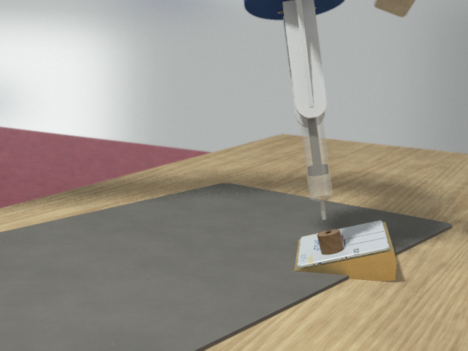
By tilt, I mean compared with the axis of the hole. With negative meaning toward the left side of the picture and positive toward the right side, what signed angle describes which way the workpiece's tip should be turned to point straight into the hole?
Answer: +5.9°
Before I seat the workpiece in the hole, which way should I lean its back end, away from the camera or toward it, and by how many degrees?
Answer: Toward the camera, by 18.5 degrees.
